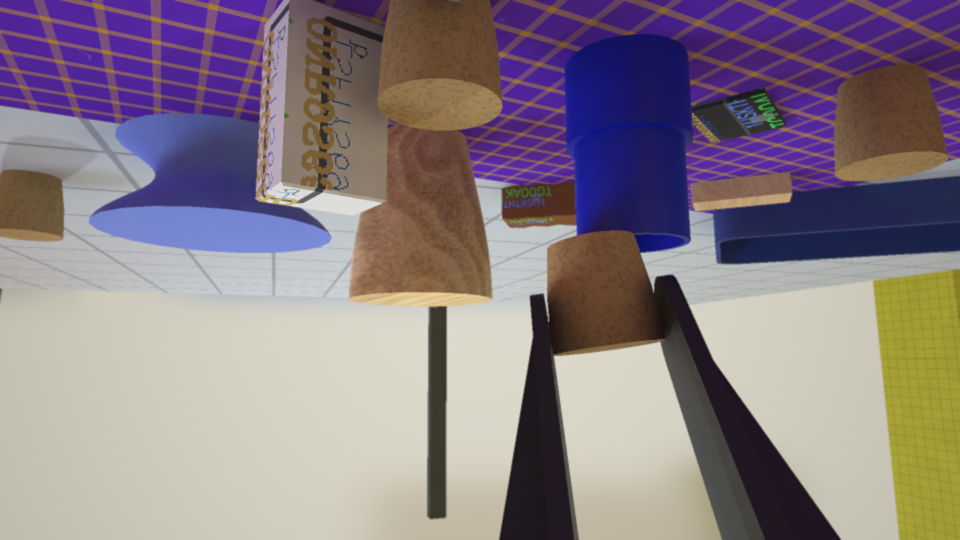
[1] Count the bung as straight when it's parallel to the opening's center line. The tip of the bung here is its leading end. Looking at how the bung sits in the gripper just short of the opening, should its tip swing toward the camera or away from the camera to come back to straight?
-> Its tip should swing 2° toward the camera.

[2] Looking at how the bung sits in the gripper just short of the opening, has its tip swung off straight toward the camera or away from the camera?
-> Its tip has swung 2° away from the camera.

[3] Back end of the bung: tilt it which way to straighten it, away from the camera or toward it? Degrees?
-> Away from the camera, 2°

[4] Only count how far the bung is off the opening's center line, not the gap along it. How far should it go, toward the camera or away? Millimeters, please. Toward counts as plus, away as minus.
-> -12 mm

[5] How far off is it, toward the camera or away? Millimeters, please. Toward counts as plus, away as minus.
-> +12 mm

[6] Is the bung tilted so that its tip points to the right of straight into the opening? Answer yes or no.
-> no

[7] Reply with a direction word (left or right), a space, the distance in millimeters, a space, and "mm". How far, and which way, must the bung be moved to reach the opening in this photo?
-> right 10 mm

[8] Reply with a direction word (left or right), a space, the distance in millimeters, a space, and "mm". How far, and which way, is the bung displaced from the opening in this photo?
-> left 10 mm

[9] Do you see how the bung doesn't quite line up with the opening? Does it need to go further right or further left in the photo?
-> It needs to go further right.
